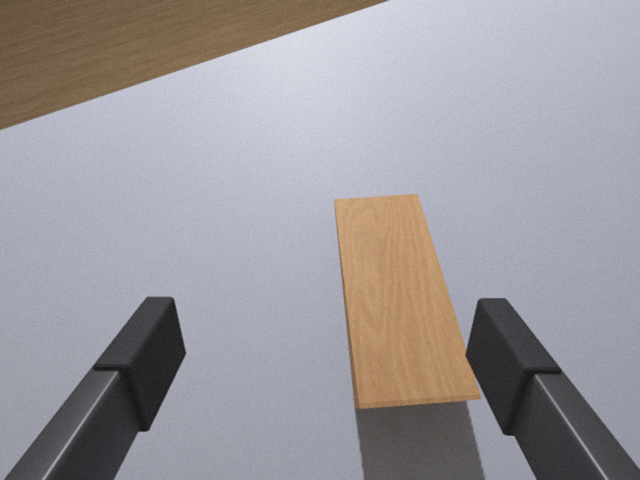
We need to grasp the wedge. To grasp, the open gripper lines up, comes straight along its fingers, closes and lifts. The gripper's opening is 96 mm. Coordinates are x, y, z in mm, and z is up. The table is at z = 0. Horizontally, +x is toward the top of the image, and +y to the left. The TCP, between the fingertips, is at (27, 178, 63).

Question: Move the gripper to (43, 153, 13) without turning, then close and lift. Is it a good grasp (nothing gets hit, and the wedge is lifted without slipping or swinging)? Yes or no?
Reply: Yes

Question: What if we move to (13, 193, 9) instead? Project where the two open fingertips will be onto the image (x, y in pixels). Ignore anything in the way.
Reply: (186, 380) and (397, 381)

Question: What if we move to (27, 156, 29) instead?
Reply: (263, 341) and (492, 343)

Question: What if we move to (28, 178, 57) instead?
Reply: (188, 327) and (463, 328)

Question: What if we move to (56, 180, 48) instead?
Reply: (200, 260) and (436, 261)
